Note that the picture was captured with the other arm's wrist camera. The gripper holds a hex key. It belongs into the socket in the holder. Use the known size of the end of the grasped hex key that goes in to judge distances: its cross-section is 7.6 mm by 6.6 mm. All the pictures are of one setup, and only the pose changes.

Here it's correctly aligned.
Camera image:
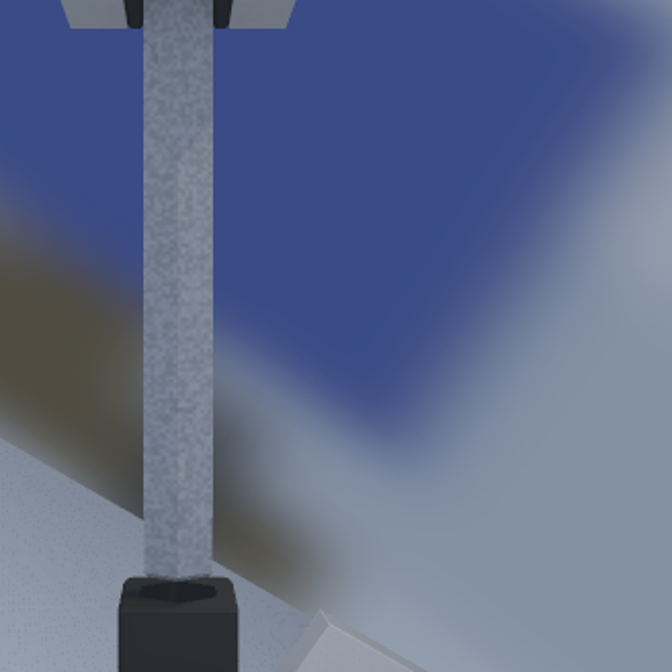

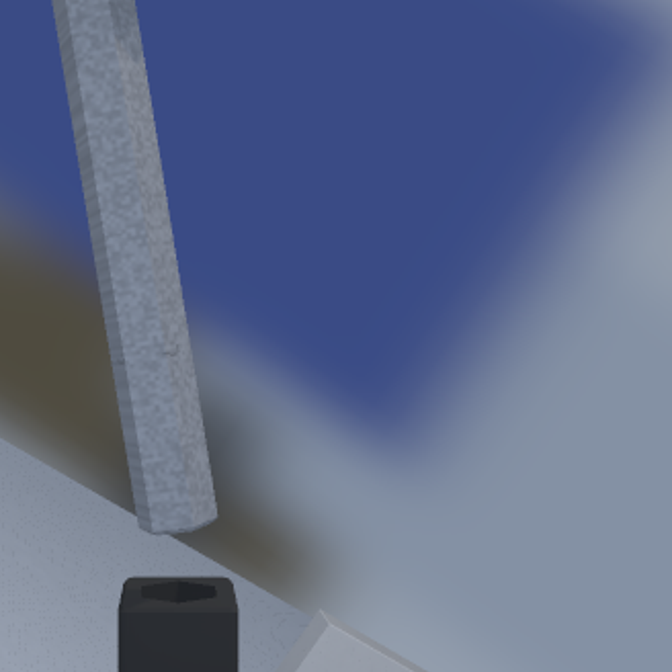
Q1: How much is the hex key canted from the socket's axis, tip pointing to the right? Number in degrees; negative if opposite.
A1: 9.2
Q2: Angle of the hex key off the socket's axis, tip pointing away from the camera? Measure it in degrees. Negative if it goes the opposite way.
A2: 0.3
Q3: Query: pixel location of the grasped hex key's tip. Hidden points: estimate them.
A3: (178, 526)
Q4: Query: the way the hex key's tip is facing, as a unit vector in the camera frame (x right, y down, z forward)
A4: [0.16, 0.99, 0.04]
